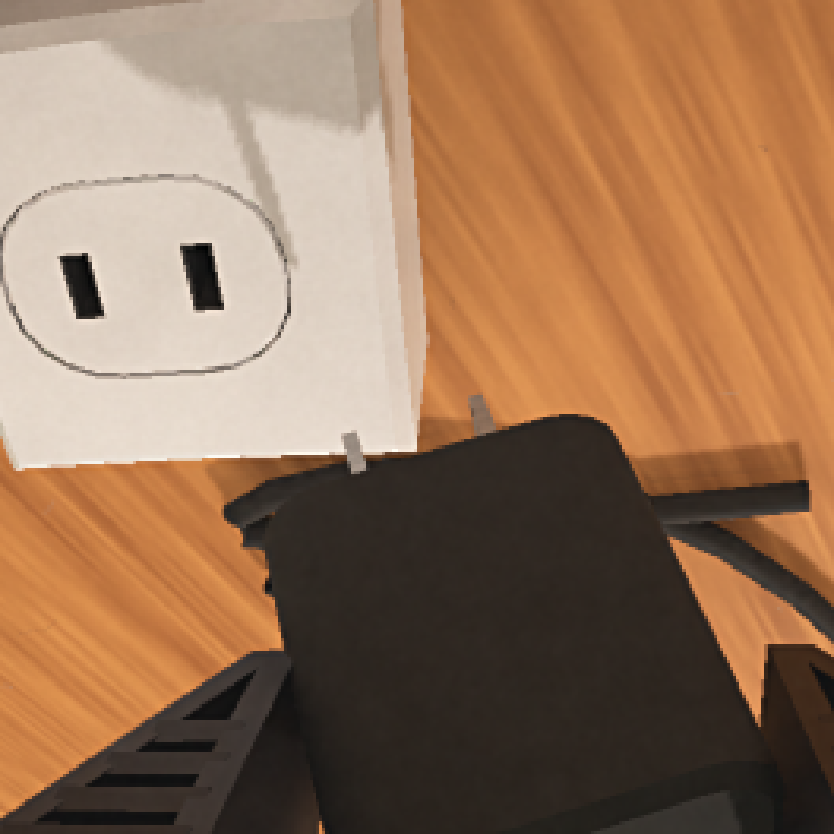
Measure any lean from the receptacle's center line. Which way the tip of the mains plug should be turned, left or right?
It should be turned to the right.
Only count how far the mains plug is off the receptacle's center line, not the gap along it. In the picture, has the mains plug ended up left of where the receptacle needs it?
No
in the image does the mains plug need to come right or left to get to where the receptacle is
left
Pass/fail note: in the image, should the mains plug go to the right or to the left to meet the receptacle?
To the left
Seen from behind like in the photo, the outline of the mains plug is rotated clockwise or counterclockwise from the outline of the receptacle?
counterclockwise
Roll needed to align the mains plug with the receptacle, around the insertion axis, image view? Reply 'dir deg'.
cw 6.4
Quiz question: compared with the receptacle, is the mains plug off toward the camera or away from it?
Away from it
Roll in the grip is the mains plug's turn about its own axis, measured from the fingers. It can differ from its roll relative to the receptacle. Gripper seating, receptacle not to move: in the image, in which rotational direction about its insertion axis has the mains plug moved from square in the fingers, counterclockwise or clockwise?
Counterclockwise
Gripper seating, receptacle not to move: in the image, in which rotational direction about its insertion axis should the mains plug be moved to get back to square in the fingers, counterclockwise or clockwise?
Clockwise
